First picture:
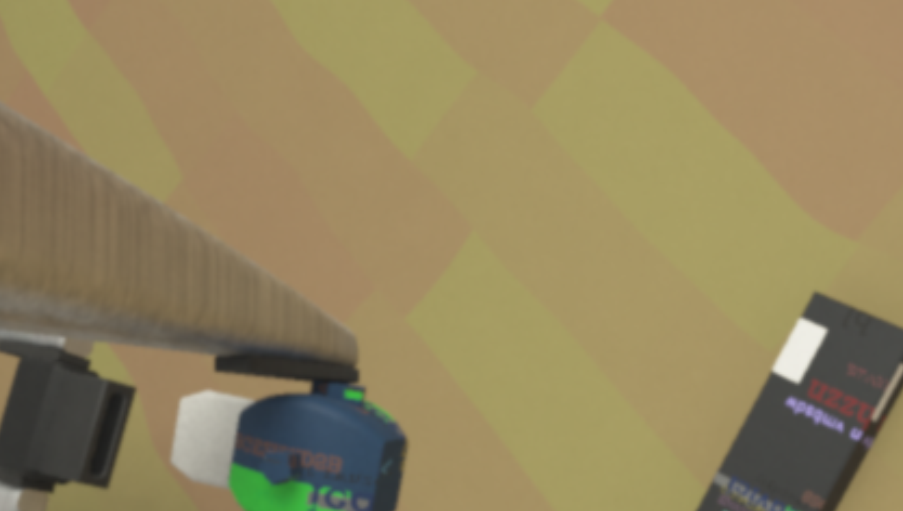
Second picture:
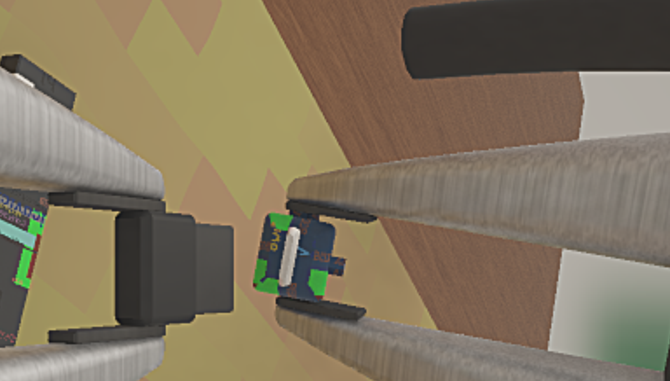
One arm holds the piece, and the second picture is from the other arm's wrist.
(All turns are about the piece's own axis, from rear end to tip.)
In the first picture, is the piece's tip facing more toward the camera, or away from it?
Away

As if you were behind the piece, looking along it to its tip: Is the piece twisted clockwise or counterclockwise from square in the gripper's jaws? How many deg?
Counterclockwise, 4°
